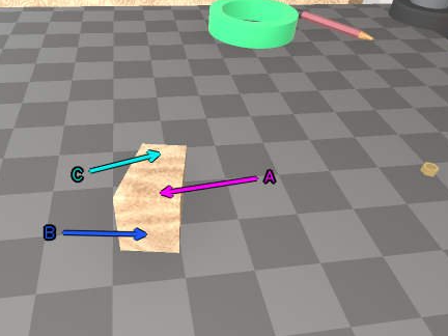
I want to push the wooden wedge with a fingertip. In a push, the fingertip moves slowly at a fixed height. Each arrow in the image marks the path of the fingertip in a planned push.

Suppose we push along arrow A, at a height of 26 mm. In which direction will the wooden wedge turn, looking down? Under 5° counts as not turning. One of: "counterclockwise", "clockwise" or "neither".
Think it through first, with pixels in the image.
The push goes from (255, 178) to (162, 192).
In the image, it goes mostly left.
The center of mass is at (155, 191). Projected to the push's height, it's at (154, 176).
The push's line passes below the center of mass.
Pushing left, below the center of mass, turns it clockwise.
Answer: clockwise
